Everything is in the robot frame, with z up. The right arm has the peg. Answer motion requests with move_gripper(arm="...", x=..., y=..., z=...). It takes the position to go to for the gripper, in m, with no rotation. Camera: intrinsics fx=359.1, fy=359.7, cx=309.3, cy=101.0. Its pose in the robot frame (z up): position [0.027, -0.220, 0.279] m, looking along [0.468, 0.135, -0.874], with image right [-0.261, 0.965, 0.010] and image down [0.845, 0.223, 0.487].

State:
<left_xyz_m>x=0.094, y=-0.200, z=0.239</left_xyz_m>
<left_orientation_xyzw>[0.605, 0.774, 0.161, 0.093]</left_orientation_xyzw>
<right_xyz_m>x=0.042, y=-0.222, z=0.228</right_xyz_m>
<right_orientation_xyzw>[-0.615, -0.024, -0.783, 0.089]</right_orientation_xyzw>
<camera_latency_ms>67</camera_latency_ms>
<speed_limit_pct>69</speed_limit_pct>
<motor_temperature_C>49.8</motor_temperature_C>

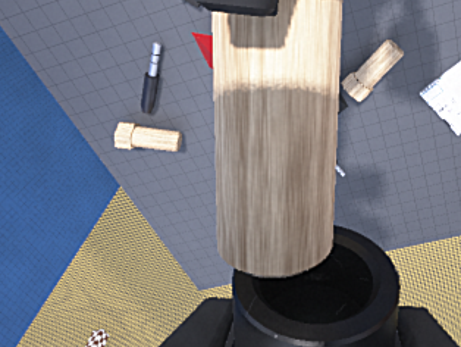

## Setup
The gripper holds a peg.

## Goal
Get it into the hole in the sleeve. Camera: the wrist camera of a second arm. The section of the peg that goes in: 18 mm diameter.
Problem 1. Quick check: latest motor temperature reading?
49.8 C
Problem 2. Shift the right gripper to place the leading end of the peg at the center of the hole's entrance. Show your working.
Now at x=0.042, y=-0.222, z=0.228
Move by x=0.002, y=0.007, z=0.002
x: 0.042 + 0.002 = 0.044
y: -0.222 + 0.007 = -0.215
z: 0.228 + 0.002 = 0.230
=> move_gripper(arm="right", x=0.044, y=-0.215, z=0.230)
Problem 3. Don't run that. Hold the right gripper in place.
move_gripper(arm="right", x=0.042, y=-0.222, z=0.228)
